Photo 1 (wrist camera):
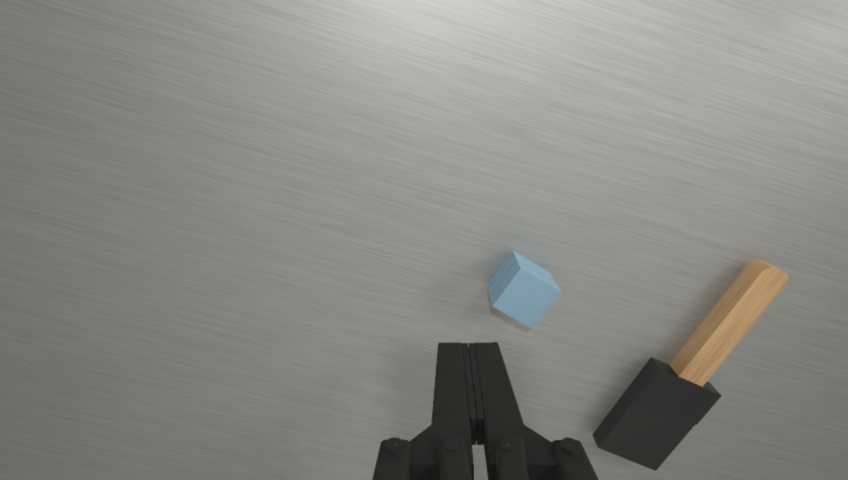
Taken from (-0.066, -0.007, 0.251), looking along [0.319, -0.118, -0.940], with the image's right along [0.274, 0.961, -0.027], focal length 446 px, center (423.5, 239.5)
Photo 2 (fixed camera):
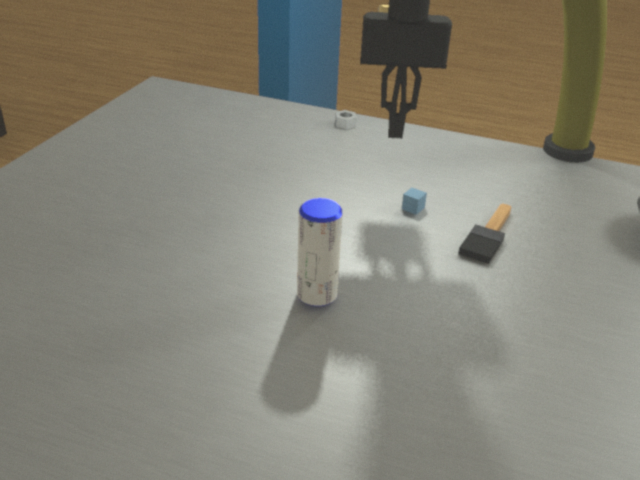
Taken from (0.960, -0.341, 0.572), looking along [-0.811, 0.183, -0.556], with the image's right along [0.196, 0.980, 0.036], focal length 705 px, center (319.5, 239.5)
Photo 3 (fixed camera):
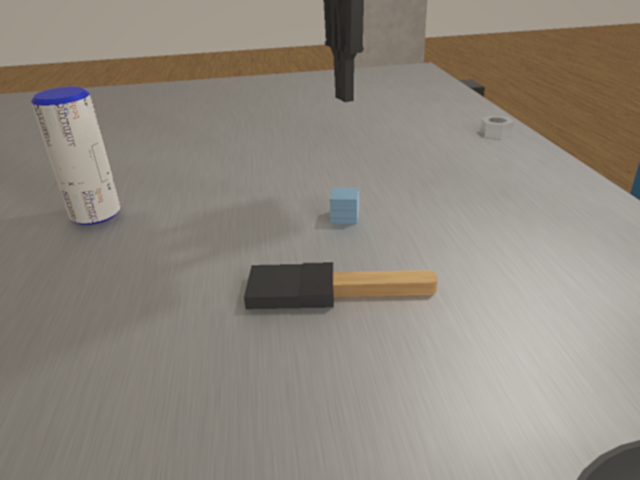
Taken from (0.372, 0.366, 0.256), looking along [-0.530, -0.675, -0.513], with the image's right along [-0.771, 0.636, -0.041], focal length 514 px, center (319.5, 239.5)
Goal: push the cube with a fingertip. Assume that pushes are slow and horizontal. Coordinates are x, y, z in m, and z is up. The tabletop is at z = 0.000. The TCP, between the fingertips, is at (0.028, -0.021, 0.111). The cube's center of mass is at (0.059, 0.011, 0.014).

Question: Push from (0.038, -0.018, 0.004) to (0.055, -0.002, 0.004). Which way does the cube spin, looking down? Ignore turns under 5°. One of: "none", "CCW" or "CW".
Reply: CCW
